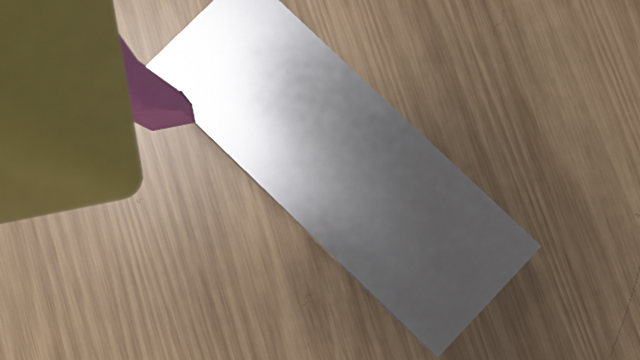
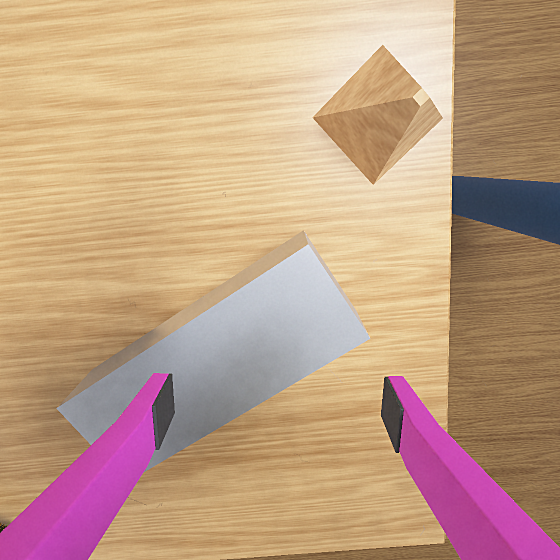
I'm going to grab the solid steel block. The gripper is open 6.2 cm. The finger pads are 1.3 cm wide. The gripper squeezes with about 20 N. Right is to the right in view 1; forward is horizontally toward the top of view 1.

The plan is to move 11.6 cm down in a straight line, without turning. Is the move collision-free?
No
